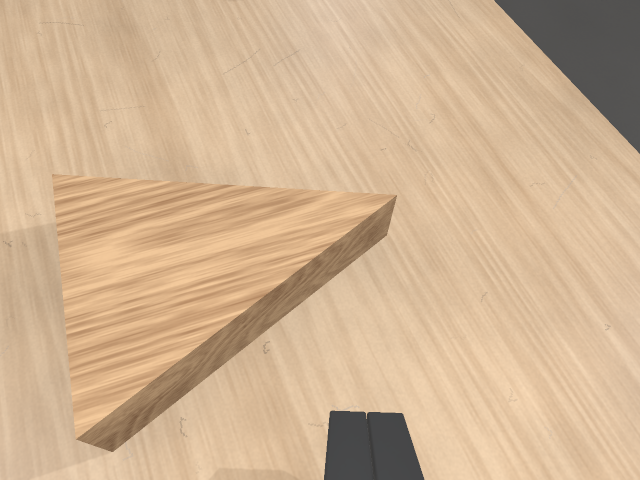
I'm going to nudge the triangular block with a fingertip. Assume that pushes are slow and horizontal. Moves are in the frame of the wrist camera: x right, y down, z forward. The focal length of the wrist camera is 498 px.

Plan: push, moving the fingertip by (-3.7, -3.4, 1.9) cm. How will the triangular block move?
It slides along with almost no turn.

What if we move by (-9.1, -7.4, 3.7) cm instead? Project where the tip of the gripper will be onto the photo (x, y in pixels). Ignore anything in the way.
(31, 137)
